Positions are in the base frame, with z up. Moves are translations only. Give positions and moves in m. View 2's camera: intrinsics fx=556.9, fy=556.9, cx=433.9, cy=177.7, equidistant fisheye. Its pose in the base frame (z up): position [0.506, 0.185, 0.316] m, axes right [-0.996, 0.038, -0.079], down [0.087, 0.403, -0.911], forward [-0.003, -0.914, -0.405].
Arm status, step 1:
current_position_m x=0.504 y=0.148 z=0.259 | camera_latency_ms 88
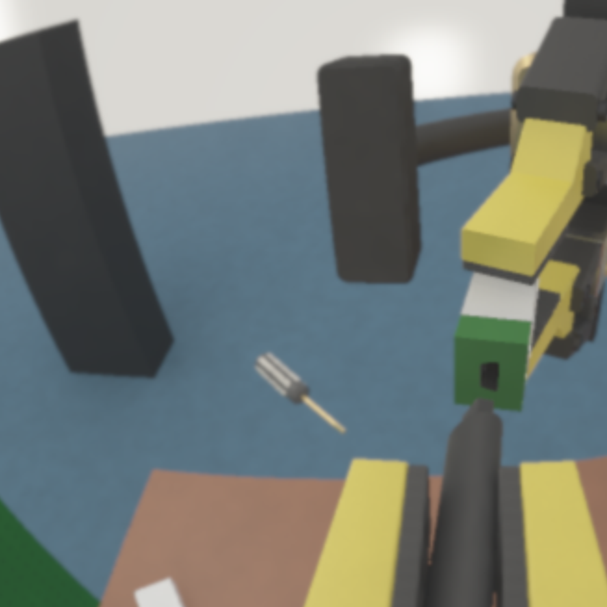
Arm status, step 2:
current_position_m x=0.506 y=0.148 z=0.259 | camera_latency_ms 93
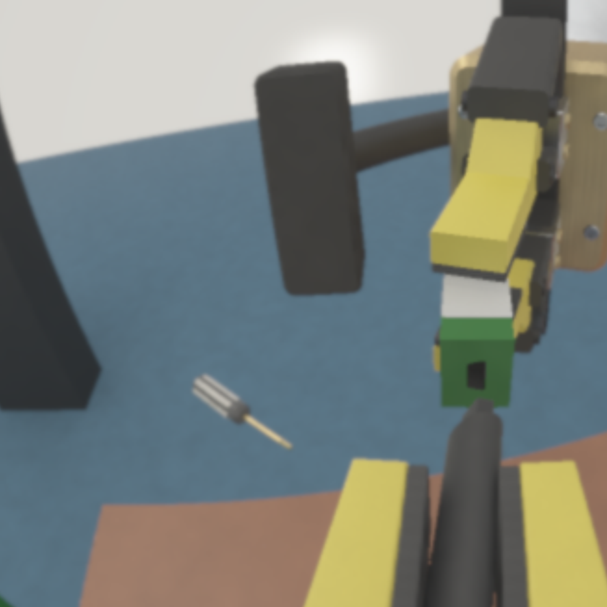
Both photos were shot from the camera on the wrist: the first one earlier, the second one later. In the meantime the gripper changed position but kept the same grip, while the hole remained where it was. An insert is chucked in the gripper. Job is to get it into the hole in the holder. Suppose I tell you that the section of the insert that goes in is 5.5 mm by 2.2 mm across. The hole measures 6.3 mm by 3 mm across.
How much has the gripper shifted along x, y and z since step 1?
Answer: x=0.002 y=0.000 z=0.000
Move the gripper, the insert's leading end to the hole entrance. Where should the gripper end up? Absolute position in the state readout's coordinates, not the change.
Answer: x=0.505 y=0.137 z=0.254
